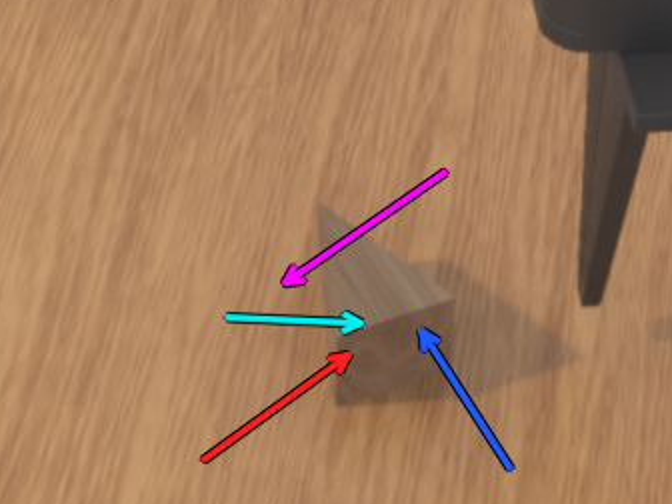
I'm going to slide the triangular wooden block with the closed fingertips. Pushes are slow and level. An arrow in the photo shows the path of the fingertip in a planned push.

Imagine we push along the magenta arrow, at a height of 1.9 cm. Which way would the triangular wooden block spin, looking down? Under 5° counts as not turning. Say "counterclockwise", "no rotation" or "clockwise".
counterclockwise
